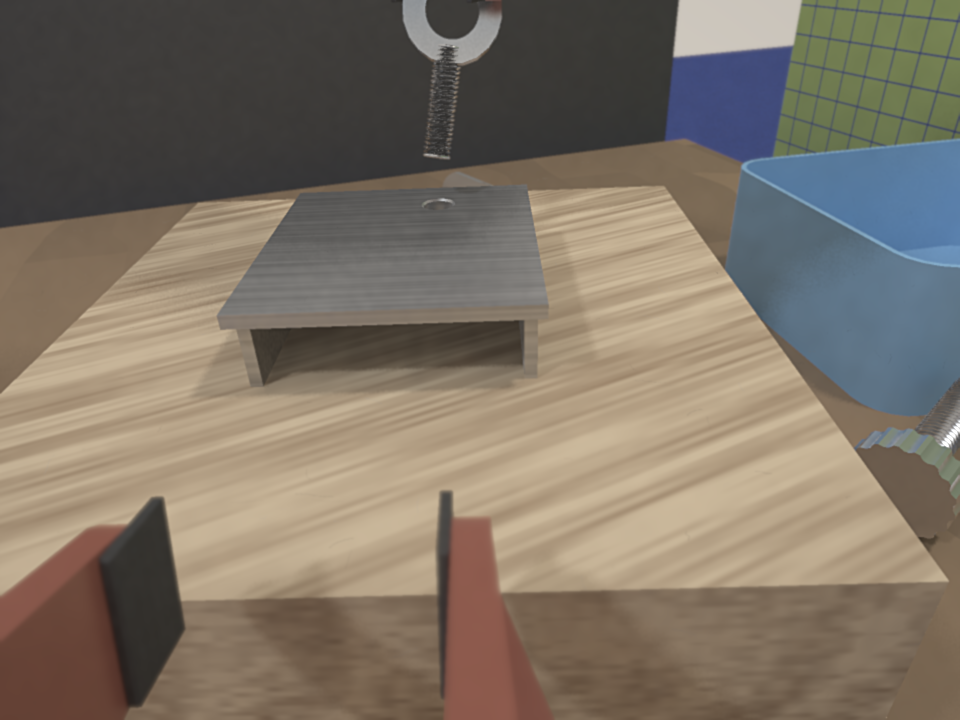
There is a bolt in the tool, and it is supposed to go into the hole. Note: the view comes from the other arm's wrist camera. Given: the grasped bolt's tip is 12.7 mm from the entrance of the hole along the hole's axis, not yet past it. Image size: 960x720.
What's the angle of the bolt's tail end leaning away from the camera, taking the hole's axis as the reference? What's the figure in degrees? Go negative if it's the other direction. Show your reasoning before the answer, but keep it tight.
If it were straight, the bolt would be seen about 75° from end-on
It's seen about 92° from end-on
Its tail end leans 92 - 75 = 17° farther from the camera, so its leading end points closer to the camera
=> 17
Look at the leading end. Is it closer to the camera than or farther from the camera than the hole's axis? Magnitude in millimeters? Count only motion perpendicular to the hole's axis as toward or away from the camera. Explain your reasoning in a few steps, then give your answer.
Leading end at (436, 157), hole at (438, 204)
Gap along the axis ≈ 12.7 mm
Pushed straight in, it lands at (439, 199)
Its miss has a component of 4.3 px farther from the camera
Scale that way ≈ 1.11 px/mm
Offset = 4.3 / 1.11 = 3.9 mm
=> 3.9 mm farther
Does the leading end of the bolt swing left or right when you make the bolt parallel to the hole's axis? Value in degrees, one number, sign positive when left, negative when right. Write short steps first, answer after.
Leading end at (436, 157)
30 mm back along its center line: (448, 46)
If it were straight, that would be at (428, 44)
The difference has a component of 20.4 px right
At about 3.66 px/mm, that's 20.4 / 3.66 = 5.6 mm
Its tail end leans asin(5.6 / 30) = 11° that way, so its leading end points left
=> -11
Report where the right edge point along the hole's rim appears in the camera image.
(453, 203)
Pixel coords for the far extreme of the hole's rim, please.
(438, 199)
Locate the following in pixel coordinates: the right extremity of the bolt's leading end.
(449, 159)
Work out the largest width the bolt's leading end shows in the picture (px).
26
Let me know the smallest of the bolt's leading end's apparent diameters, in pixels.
1
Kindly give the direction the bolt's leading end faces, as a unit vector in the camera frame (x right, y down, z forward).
[-0.13, 0.96, 0.23]
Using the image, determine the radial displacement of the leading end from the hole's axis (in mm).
3.9
